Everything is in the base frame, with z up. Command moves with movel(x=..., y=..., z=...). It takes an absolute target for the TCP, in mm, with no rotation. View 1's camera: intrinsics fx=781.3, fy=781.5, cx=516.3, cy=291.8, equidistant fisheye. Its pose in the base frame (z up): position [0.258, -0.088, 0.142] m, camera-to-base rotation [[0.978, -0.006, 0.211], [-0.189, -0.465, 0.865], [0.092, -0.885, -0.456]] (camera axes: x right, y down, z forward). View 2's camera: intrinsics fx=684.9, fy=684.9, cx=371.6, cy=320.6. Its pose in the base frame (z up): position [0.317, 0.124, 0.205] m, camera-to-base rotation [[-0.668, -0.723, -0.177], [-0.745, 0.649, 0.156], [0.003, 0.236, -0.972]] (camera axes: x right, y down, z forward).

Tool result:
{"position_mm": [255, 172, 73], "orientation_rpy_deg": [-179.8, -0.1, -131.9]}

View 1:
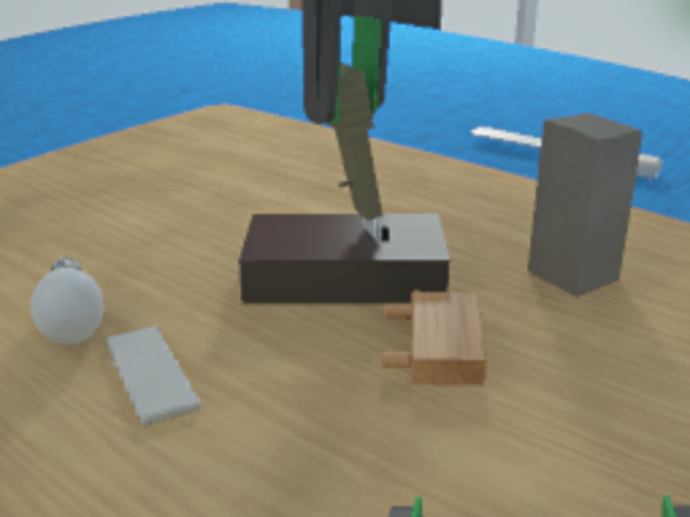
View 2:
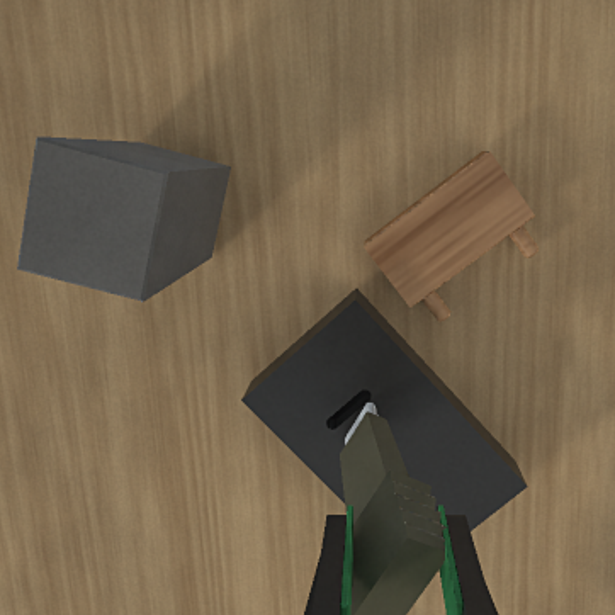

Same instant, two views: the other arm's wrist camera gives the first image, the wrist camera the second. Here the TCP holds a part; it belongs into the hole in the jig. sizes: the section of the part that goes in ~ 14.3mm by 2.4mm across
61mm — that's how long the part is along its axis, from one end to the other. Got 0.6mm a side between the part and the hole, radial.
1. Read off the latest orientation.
[-179.8, -0.1, -131.9]
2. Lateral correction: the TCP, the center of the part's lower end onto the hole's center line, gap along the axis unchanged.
movel(x=259, y=172, z=73)
